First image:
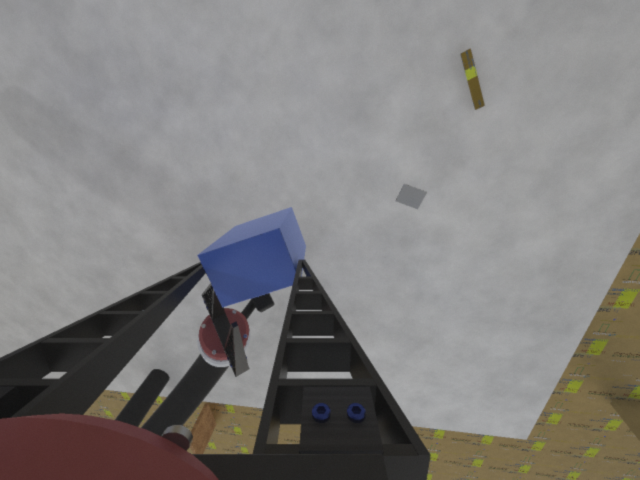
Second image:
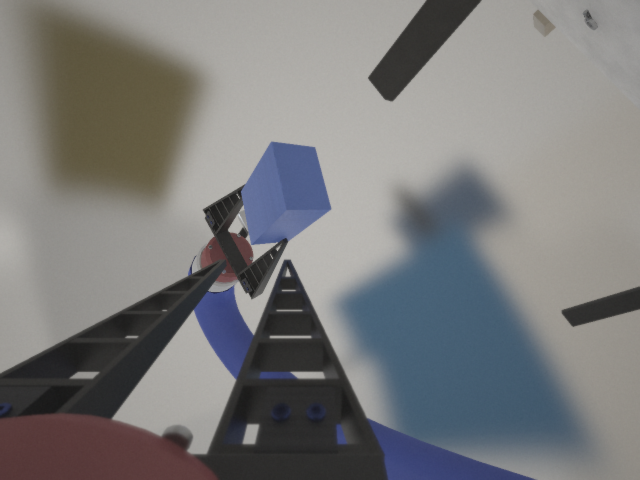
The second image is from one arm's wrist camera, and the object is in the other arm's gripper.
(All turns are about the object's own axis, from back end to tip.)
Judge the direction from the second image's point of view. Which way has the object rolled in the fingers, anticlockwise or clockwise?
Clockwise
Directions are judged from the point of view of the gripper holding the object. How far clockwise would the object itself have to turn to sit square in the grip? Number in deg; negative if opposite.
+19
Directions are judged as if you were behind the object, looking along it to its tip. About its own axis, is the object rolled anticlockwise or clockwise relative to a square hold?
Anticlockwise
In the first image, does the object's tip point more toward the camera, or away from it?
Away
